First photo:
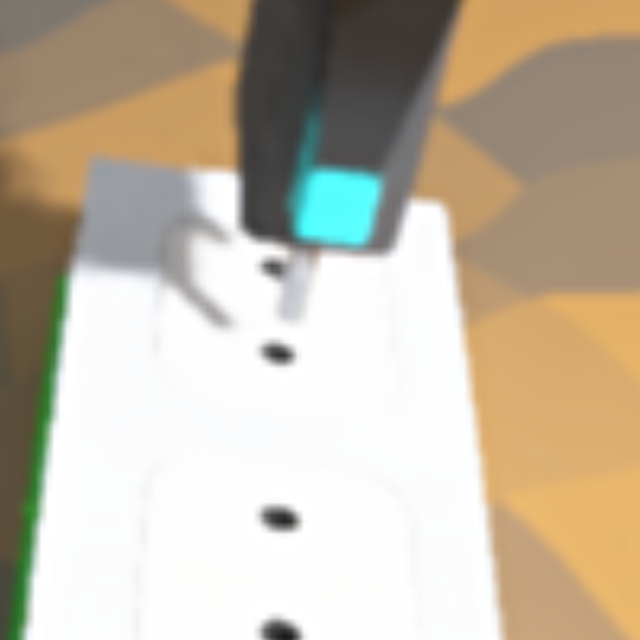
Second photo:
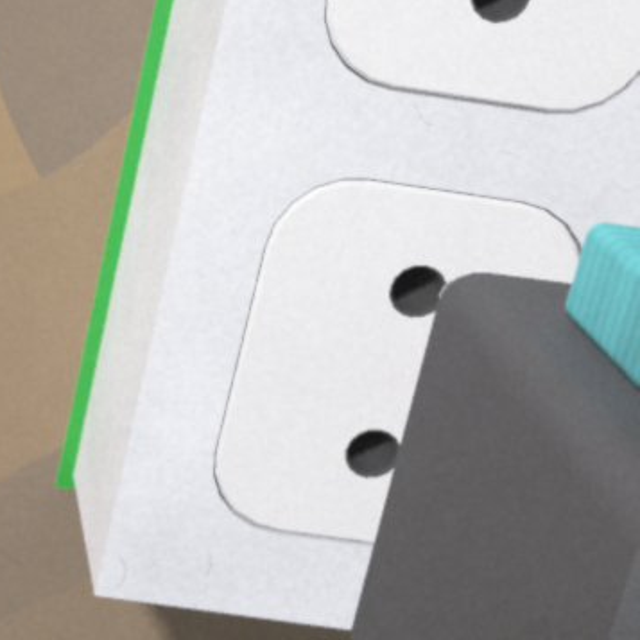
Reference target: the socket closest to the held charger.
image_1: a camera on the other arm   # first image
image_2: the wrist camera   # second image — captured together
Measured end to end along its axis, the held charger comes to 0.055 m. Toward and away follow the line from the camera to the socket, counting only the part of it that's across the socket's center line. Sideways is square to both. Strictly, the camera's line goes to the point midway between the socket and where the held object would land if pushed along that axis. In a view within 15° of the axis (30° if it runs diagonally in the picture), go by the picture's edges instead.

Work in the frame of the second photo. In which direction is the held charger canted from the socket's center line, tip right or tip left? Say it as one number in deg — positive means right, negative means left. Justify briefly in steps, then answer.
Tip at (436, 383)
30 mm back along its center line: (563, 567)
If it were straight, that would be at (562, 567)
The difference has a component of 0.5 px right
At about 13.04 px/mm, that's 0.5 / 13.04 = 0.0 mm
Its rear end leans asin(0.0 / 30) = 0° that way
Answer: 0
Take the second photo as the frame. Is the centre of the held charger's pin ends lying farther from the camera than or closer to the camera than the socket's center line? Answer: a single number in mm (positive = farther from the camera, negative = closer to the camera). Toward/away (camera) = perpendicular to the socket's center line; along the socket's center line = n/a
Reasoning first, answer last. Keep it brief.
The second photo: tip at (436, 383), socket at (395, 374)
The first photo: tip at (286, 275), socket at (277, 310)
Let g be the gap along the axis, d the offset away from the second photo's camera, and s the offset to the right in the second photo
s ≈ 2.9 mm
In the second photo it looks 2.6 mm out along the axis: 0.53 g + 0.84 d - 0.01 s = 2.6
In the first photo it looks 4.8 mm out along the axis: 0.8 g + 0.37 d - 0.48 s = 4.8
Solving: g = 8.9 mm, d = -2.5 mm
Answer: -2.5
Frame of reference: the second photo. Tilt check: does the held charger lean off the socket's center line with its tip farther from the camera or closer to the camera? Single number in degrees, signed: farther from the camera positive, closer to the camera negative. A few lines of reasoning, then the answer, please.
Tip at (436, 383)
30 mm back along its center line: (563, 567)
If it were straight, that would be at (562, 567)
The difference has a component of 0.4 px farther from the camera
At about 10.82 px/mm, that's 0.4 / 10.82 = 0.0 mm
Its rear end leans asin(0.0 / 30) = 0° that way
Answer: 0
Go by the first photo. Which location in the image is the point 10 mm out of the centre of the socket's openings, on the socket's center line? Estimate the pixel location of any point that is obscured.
(290, 252)
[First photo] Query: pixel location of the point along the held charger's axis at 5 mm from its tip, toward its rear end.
(293, 245)
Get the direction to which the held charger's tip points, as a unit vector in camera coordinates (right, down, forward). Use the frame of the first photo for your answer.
[-0.15, 0.81, 0.56]
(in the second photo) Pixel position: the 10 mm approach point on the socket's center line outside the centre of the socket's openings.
(426, 422)
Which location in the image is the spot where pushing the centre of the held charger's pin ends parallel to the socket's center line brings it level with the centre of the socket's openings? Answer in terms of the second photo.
(407, 342)
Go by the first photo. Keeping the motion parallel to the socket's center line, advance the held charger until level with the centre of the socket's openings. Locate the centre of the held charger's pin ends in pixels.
(274, 326)
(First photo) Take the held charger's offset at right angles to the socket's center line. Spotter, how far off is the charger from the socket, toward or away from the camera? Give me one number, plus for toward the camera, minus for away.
+3.8 mm
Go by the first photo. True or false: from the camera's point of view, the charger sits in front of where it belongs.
True
